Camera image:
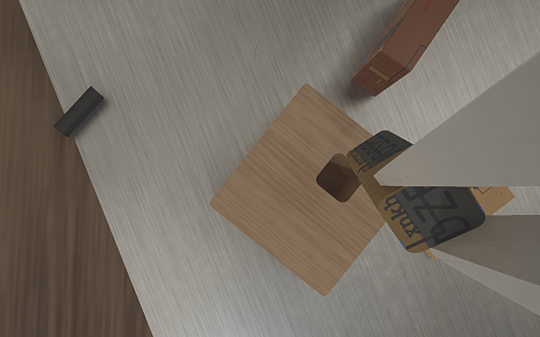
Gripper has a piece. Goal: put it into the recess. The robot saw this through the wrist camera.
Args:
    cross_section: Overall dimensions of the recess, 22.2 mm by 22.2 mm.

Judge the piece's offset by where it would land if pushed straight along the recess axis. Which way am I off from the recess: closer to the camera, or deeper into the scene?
Deeper into the scene.
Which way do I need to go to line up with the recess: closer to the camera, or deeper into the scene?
Closer to the camera.
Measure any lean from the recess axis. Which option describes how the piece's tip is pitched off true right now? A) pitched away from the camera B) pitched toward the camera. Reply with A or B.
A
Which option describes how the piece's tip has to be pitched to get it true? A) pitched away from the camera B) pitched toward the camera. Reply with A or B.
B
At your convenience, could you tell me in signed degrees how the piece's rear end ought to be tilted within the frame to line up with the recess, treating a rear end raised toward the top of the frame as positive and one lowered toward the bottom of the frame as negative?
+19°
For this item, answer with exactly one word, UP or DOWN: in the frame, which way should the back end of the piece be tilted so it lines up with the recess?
UP
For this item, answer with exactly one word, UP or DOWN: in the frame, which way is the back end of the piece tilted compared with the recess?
DOWN
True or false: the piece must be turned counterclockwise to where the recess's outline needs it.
True
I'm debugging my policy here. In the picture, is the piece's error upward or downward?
Upward
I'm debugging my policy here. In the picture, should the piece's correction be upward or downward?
Downward
